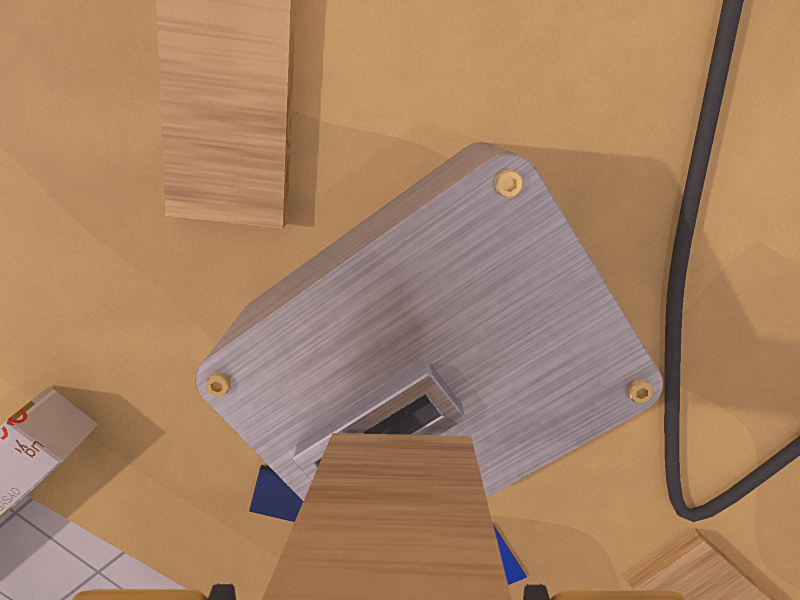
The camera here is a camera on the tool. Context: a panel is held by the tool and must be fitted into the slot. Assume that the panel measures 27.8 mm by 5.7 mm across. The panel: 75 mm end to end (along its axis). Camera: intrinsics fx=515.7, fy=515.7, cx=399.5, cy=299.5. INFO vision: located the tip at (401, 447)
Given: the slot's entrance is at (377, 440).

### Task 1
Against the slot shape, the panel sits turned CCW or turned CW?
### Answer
CW
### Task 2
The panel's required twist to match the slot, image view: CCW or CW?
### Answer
CCW
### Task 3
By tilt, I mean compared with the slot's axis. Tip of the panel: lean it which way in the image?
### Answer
Left
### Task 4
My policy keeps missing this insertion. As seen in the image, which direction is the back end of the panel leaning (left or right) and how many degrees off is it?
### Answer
Left, 3 degrees
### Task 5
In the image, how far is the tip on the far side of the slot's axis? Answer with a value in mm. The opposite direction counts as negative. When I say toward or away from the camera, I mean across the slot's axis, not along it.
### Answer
-0.2
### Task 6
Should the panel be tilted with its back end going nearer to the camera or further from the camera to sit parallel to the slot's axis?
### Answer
Further
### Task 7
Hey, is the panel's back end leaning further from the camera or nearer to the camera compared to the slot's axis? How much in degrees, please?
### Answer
Nearer, 12°
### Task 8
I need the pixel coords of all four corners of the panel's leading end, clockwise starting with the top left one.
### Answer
(332, 432), (470, 435), (470, 462), (332, 459)
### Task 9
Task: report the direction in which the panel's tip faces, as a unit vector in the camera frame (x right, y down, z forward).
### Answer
[0.04, -0.14, 0.99]
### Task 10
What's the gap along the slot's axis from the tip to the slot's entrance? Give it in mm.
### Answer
2.5 mm
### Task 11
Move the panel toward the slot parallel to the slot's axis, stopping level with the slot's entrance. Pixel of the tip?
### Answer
(401, 440)
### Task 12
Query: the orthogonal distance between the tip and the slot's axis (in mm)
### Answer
4.9 mm
